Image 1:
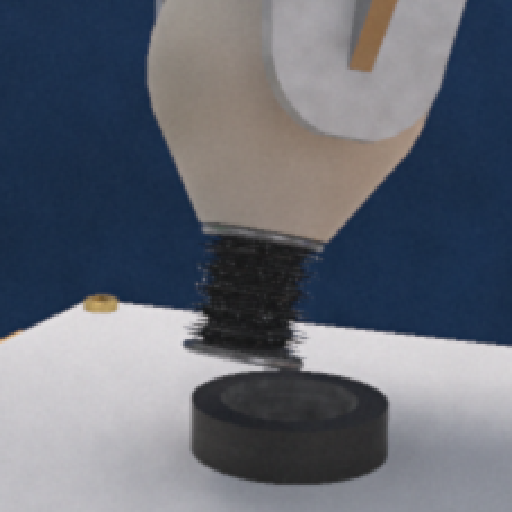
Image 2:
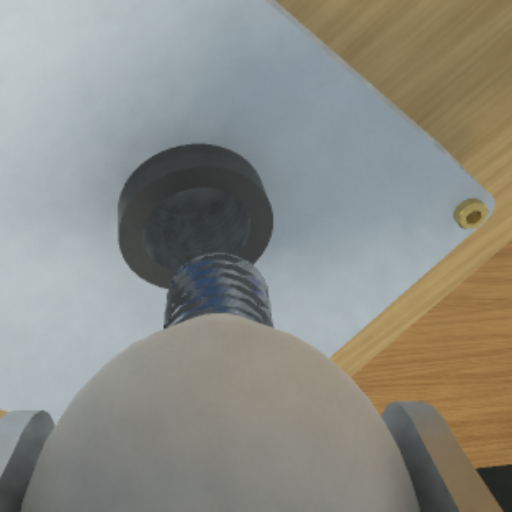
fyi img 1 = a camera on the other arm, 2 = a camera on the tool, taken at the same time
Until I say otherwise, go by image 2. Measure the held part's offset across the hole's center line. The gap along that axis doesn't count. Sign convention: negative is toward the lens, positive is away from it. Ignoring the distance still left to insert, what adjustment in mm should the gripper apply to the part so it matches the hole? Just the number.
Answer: -8.2
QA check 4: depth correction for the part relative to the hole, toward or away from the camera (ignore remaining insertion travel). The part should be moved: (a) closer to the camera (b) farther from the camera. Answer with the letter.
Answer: a
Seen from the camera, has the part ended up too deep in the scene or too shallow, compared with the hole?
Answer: Too deep
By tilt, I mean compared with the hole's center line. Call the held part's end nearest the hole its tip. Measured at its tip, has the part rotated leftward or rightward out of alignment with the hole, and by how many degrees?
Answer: Rightward, 7°
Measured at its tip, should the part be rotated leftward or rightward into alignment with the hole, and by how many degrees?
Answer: Leftward, 7°
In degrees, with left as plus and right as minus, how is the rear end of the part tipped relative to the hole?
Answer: +7°
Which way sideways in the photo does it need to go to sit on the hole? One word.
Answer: left
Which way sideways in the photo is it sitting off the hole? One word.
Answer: right
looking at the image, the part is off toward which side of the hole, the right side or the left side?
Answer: the right side
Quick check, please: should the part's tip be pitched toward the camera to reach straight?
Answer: Yes
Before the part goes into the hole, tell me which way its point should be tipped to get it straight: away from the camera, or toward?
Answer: Toward
